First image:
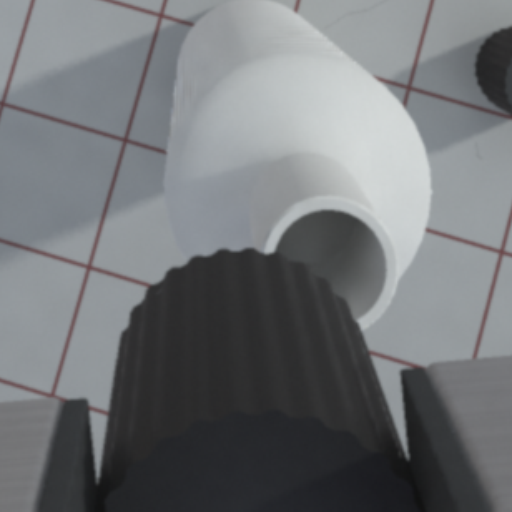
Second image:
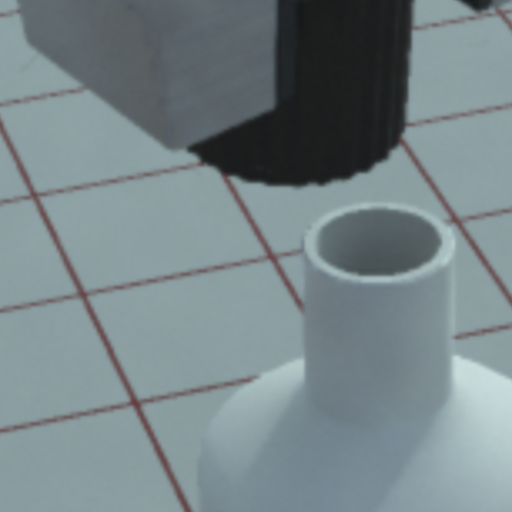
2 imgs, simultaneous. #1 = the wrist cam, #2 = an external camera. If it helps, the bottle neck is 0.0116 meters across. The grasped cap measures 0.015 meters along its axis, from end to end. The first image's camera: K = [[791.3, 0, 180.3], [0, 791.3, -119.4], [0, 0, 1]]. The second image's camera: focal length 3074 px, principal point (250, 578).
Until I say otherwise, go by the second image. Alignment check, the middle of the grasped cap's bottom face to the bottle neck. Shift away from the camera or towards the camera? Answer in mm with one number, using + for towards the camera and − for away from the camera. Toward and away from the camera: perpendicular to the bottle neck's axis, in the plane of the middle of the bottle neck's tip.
-5.2
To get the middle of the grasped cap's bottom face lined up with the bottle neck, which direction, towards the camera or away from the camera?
away
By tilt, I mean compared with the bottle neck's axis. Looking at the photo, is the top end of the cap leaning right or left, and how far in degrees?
Right, 3.2°
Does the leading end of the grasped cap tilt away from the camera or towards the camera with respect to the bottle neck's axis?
away
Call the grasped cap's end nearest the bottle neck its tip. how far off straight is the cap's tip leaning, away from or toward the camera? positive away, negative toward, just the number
+4.4°
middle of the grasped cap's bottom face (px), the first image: (241, 371)
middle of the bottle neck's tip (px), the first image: (329, 267)
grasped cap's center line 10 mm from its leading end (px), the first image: (254, 495)
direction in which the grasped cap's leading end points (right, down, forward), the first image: [0.01, -0.04, 1.00]
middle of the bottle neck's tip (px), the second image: (377, 241)
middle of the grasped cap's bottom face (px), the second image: (289, 118)
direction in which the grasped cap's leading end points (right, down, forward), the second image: [-0.02, 0.73, 0.69]
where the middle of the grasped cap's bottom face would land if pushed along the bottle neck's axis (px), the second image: (294, 282)
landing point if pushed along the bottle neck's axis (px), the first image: (231, 277)
